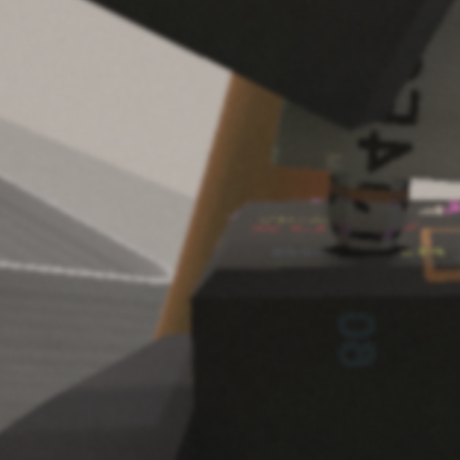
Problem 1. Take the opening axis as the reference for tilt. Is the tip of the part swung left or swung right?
It's swung left.
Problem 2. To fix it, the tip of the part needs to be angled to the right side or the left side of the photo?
It needs to be angled to the right side.
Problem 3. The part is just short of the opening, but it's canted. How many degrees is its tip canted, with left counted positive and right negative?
+6°
